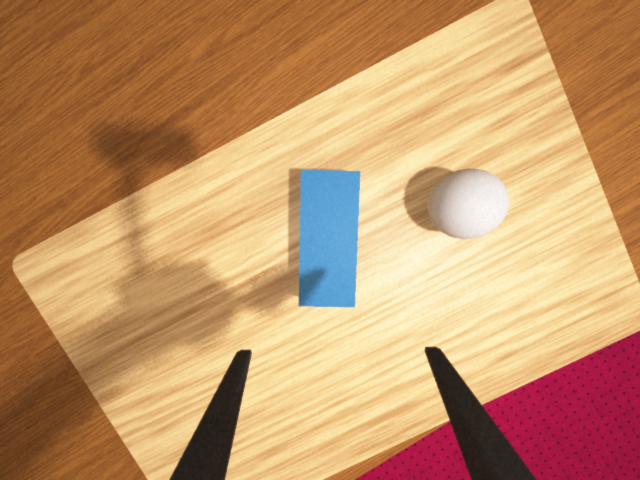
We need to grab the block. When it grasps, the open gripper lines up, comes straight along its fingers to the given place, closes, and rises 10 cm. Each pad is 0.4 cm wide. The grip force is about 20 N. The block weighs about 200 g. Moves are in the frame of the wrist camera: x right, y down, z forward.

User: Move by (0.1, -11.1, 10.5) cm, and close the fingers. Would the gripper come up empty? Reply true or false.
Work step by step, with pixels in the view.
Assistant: Open fingertips: (282, 185) and (379, 184)
Their height above the table: 3.1 cm
Way in: clear.
Between the pads: nothing. They close 0.1 cm short of it.
Answer: true

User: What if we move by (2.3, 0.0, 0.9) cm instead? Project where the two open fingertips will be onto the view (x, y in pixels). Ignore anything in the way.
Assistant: (297, 343) and (459, 341)

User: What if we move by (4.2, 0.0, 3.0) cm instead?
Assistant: (328, 330) and (469, 328)

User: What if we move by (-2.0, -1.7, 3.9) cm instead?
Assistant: (237, 302) and (371, 300)

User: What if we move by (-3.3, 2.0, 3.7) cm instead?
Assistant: (218, 356) and (353, 354)
